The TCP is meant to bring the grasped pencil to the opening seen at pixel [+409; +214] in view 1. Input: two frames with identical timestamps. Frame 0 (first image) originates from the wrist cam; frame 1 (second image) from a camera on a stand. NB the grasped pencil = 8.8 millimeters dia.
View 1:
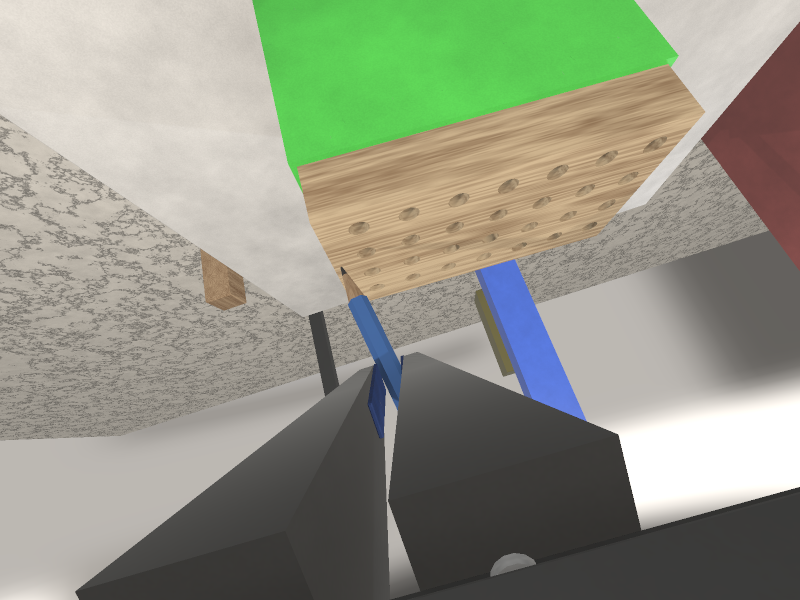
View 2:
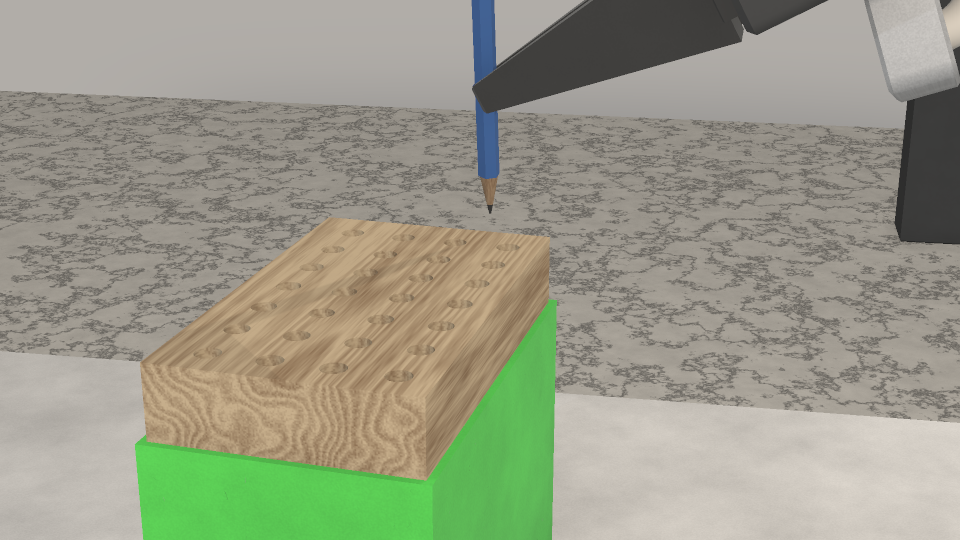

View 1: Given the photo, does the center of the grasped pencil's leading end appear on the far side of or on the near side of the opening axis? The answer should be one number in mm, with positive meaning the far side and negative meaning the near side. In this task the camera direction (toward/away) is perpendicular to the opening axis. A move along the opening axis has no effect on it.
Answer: 10
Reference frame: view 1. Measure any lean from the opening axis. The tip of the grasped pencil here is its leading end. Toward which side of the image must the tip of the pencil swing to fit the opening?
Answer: Right
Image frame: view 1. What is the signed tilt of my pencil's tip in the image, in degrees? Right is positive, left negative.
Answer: -10°
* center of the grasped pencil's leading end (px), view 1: (341, 267)
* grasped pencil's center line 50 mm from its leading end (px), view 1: (390, 369)
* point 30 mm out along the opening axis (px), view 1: (430, 276)
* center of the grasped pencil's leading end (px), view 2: (490, 213)
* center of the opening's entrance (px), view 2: (492, 264)
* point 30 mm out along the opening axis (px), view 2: (493, 189)
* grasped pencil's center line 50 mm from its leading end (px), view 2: (486, 99)
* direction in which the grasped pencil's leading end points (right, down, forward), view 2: [0.03, 0.87, 0.50]
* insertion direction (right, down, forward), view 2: [0.00, 0.94, 0.33]
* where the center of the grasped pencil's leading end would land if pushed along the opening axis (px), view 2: (490, 235)
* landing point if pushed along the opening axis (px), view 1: (336, 248)
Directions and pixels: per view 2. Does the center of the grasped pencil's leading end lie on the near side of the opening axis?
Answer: no
